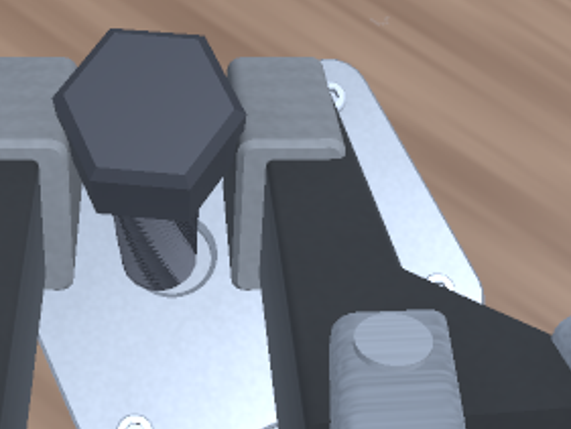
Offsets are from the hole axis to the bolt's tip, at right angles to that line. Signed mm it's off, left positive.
1.4 mm

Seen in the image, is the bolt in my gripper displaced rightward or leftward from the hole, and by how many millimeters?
Leftward, 1.4 mm

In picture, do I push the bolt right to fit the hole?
Yes

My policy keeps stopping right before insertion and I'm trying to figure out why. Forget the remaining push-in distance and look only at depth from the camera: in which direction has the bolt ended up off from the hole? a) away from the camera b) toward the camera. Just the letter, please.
b

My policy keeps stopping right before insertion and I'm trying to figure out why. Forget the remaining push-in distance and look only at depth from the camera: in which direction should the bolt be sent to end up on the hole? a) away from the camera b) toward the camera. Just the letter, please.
a
